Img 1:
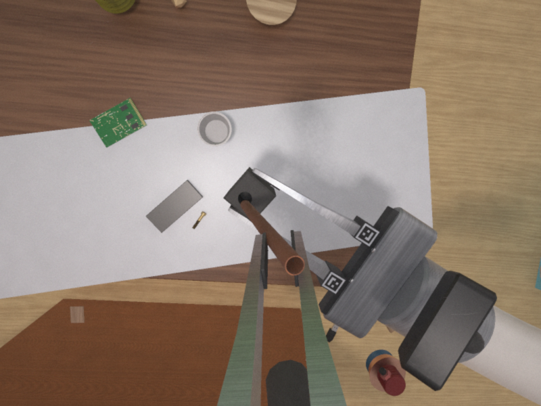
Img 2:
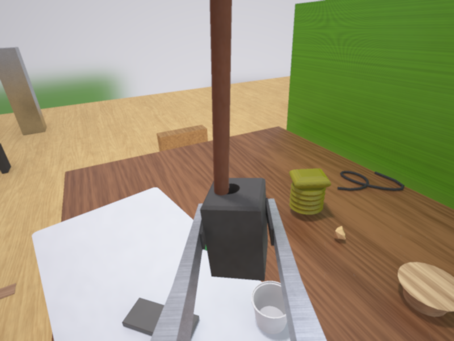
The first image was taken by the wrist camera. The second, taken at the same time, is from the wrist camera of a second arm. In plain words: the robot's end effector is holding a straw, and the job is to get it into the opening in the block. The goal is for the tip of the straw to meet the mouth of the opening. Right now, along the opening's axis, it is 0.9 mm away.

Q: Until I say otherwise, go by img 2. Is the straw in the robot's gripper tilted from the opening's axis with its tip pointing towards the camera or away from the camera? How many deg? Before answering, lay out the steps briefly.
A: If it were straight, the straw would be seen about 60° from end-on
It's seen about 51° from end-on
Its rear end leans 60 - 51 = 9° towards the camera, so its tip points away from the camera
Final answer: away, 9 degrees
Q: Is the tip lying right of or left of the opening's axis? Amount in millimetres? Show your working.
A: Tip at (221, 190), opening at (229, 188)
Gap along the axis ≈ 0.9 mm
Pushed straight in, it lands at (221, 192)
Its miss has a component of 8.1 px left
Scale that way ≈ 1.85 px/mm
Offset = 8.1 / 1.85 = 4.4 mm
Final answer: left, 4.4 mm
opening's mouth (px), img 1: (244, 198)
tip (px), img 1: (245, 204)
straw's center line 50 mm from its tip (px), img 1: (255, 216)
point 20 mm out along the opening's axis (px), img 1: (243, 202)
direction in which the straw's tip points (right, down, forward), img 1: [-0.20, -0.15, 0.97]
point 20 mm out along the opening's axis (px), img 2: (225, 155)
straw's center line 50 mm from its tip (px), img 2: (221, 100)
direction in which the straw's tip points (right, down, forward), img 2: [-0.01, 0.82, 0.57]
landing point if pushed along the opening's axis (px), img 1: (245, 204)
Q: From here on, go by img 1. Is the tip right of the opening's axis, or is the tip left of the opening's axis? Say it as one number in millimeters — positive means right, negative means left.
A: 0.3
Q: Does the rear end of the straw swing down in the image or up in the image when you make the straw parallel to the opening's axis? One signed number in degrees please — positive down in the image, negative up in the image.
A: 1
